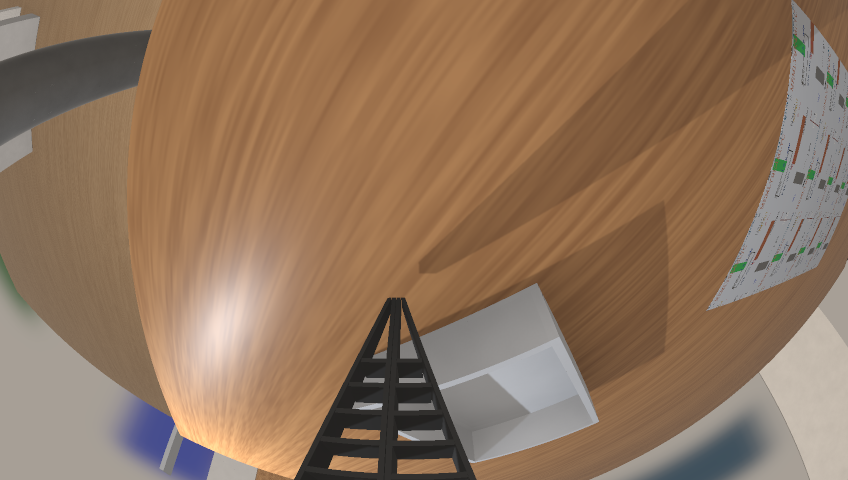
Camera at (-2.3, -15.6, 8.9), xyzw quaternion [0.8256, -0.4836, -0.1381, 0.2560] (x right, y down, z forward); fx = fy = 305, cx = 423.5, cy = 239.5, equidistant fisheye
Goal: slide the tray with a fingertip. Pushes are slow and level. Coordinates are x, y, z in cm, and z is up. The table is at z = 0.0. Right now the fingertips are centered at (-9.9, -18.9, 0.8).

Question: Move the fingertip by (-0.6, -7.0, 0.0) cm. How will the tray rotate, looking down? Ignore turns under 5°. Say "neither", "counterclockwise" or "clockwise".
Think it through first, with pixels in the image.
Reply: The push goes from (396, 302) to (519, 355).
In the image, it goes mostly right.
The center of mass is at (496, 396).
The push's line passes above the center of mass.
Pushing right, above the center of mass, turns it clockwise.
Answer: clockwise
